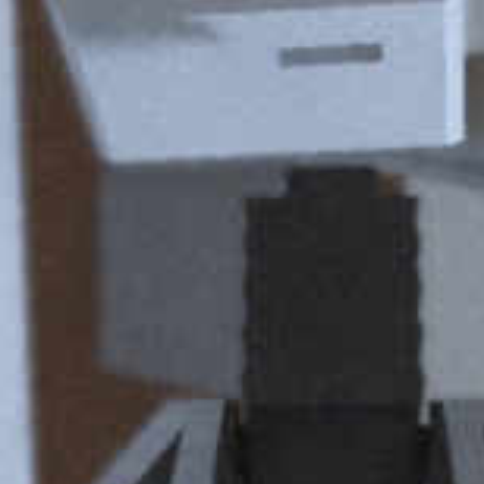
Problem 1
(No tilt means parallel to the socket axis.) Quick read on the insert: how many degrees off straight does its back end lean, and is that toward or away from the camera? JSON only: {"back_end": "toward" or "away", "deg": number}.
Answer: {"back_end": "away", "deg": 2}
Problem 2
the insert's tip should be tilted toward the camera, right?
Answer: no
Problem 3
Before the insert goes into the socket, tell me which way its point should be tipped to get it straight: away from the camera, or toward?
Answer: Away
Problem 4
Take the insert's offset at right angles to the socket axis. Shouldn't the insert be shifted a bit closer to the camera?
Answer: Yes
